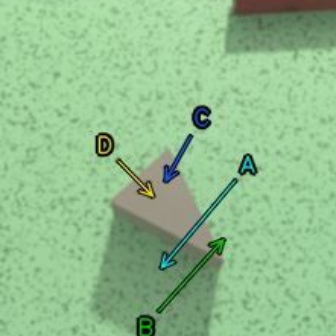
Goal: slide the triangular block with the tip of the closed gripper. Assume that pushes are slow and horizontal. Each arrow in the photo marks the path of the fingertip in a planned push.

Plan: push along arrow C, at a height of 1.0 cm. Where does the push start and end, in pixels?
From (190, 136) to (166, 180)

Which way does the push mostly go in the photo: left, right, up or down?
down

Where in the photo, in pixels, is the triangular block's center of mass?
(167, 209)

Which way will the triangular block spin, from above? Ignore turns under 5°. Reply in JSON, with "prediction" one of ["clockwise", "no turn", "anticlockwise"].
{"prediction": "anticlockwise"}
